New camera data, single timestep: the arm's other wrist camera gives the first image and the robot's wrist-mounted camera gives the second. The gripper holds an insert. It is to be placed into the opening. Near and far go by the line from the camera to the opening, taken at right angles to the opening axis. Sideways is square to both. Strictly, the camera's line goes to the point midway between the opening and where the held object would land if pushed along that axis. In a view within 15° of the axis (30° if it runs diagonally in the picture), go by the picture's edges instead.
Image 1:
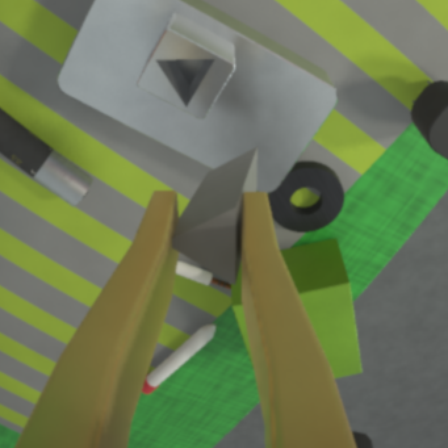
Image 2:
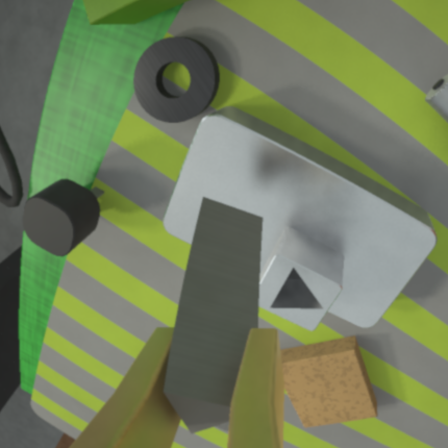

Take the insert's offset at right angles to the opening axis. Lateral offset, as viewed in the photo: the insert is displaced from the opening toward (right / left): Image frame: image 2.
Left
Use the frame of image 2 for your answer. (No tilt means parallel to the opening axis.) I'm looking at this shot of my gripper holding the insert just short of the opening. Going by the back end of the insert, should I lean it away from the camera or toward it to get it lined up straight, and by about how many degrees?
Toward the camera, 10°
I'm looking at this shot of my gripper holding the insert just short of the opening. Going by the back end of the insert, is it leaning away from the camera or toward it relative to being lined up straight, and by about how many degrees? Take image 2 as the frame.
Away from the camera, 10°
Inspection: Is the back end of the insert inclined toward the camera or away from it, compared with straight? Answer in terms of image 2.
The back end is inclined 10° away from the camera.
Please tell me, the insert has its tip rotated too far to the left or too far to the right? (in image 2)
Too far to the left.
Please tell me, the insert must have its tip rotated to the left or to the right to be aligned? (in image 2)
To the right.
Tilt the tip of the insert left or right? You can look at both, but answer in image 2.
Right
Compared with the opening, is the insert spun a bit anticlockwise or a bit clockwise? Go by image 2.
anticlockwise
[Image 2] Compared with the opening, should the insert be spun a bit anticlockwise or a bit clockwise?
clockwise
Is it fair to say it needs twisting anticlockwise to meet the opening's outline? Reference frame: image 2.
No
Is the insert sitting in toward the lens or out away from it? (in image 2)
in
